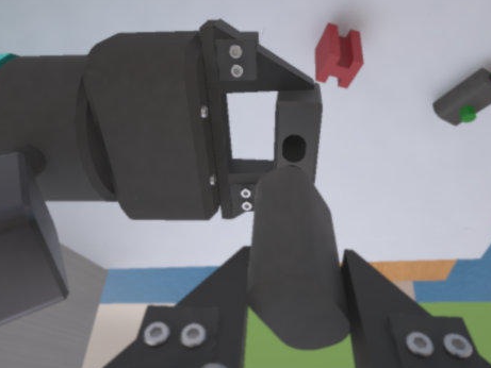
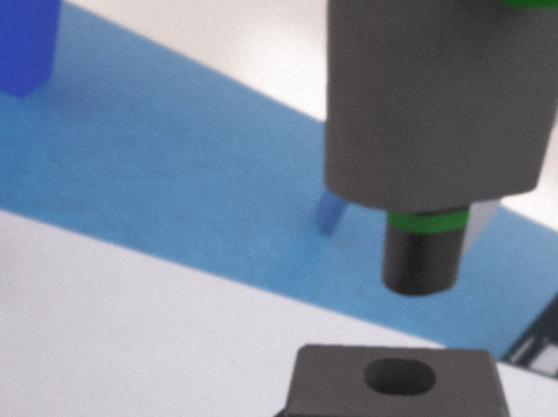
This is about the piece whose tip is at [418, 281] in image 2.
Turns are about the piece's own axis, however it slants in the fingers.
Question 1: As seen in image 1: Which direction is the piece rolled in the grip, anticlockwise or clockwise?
Anticlockwise
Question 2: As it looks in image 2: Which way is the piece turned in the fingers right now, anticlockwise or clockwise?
Anticlockwise
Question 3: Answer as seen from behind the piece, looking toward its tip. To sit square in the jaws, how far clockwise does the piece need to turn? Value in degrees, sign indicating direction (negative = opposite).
32
